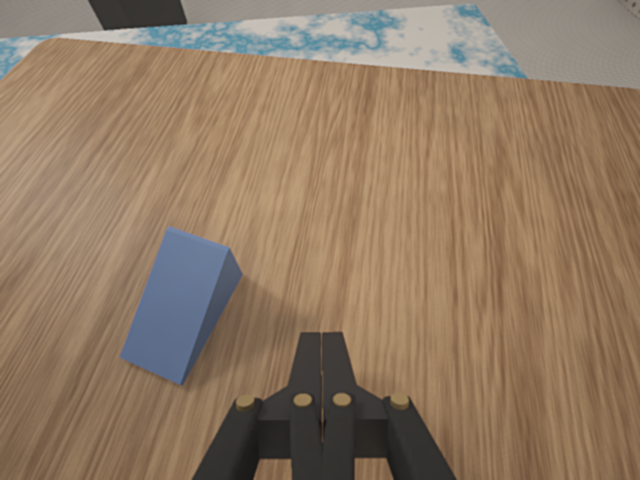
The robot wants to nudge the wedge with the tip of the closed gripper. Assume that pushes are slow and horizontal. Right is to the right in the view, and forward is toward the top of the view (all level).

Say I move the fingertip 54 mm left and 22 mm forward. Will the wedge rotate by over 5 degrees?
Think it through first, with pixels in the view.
The push goes from (321, 345) to (194, 294).
In the view, it goes mostly left.
The center of mass is at (188, 292).
The push's line passes through the center of mass.
Pushing left, through the center of mass, slides it with almost no turn.
Answer: No.
